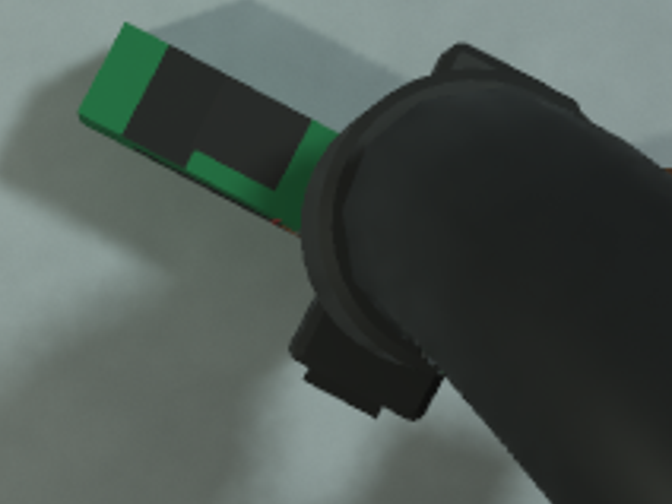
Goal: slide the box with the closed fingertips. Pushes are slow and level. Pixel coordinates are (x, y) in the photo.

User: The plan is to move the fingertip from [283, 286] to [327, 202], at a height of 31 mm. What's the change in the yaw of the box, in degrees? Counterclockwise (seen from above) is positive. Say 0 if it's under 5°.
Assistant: 25
